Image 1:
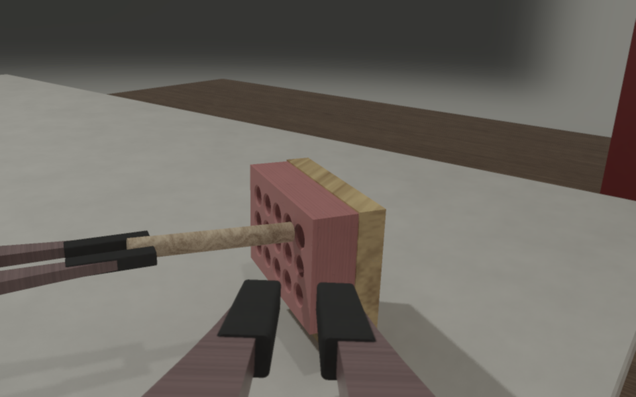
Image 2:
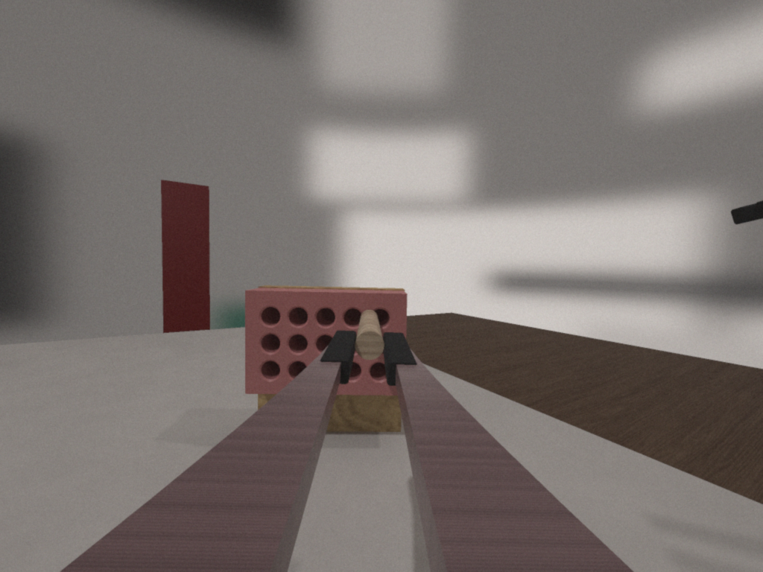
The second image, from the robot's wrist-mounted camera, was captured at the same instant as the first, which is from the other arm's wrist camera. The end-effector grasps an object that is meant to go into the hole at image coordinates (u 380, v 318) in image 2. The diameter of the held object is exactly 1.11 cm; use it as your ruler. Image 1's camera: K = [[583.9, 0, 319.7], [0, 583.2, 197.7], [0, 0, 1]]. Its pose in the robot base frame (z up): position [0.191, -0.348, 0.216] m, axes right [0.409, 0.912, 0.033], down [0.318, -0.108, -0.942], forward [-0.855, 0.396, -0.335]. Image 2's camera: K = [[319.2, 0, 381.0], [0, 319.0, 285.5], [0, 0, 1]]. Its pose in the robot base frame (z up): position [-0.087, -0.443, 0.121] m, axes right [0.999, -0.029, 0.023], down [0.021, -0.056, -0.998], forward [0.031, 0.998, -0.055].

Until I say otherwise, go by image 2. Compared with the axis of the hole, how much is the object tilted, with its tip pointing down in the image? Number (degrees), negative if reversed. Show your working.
Tip at x=369, y=318
50 mm back along its center line: x=369, y=330
If it were straight, that would be at x=368, y=333
The difference has a component of 3.7 px up in the image
At about 1.99 px/mm, that's 3.7 / 1.99 = 1.9 mm
Its back end leans asin(1.9 / 50) = 2° that way, so its tip points down in the image
Answer: 2

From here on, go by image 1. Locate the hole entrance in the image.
x=299, y=237

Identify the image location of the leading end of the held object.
x=291, y=231

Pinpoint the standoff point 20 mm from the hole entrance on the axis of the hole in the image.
x=265, y=242

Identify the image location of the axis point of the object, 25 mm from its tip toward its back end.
x=248, y=236

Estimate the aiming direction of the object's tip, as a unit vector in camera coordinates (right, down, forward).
[0.91, -0.08, 0.42]

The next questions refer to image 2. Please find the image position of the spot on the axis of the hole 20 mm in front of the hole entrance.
x=381, y=323

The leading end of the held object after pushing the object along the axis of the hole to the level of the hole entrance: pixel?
x=369, y=317

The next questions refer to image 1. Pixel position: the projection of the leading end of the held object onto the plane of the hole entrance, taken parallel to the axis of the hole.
x=294, y=231
